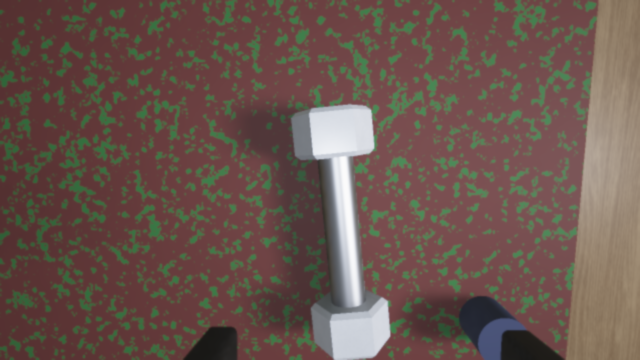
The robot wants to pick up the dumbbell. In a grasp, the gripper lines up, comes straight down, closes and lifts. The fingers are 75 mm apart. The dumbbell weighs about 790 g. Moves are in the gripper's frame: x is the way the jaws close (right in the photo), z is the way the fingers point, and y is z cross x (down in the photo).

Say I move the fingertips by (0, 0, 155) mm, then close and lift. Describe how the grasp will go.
It's held firmly, and lifts cleanly.

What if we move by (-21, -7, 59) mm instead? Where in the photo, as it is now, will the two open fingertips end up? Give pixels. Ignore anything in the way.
(221, 259) and (391, 260)

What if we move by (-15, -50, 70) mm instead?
(239, 160) and (404, 161)
